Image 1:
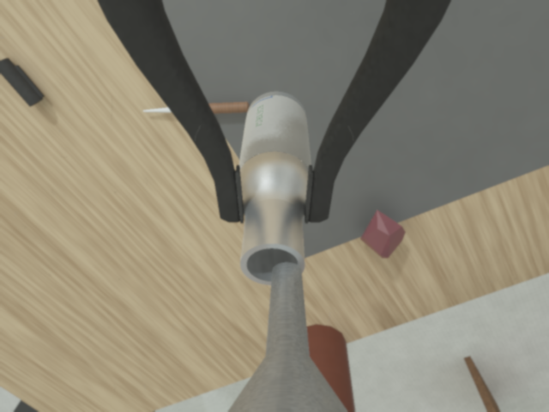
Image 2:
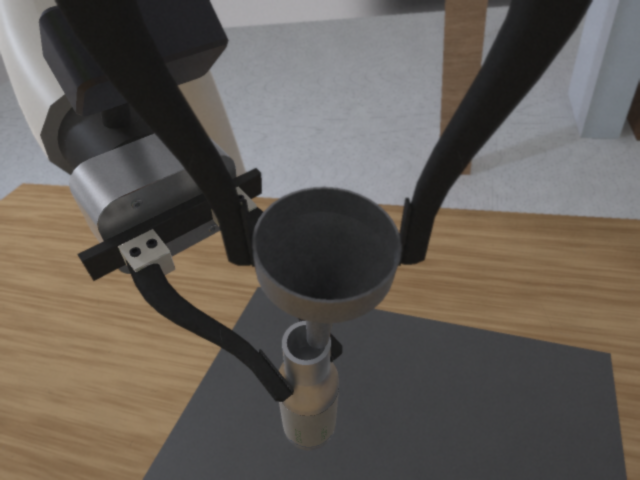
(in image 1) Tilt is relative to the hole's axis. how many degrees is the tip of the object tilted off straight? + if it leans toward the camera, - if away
+4°

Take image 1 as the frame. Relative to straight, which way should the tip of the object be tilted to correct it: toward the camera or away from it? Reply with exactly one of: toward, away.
away

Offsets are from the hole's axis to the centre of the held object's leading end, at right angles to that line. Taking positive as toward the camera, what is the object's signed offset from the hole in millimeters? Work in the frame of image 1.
-2 mm

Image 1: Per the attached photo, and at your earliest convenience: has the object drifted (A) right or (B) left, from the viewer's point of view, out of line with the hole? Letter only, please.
A

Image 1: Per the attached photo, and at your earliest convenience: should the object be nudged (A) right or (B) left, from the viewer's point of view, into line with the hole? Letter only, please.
B

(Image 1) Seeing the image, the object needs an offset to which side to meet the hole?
The left
